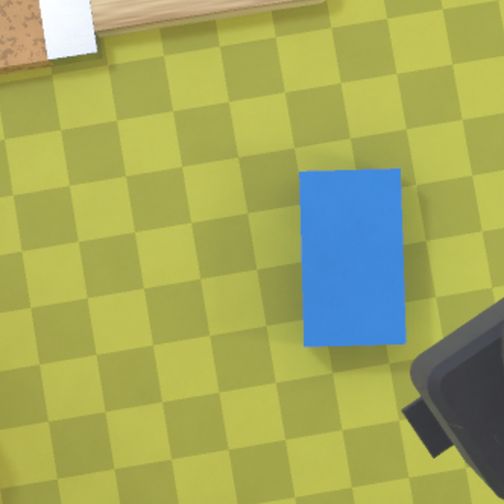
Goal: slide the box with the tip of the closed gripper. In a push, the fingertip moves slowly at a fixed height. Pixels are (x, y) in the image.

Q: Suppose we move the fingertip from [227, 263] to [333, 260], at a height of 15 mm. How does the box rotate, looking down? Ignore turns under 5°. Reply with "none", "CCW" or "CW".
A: none

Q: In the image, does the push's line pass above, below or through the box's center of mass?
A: Through it

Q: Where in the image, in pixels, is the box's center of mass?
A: [351, 258]
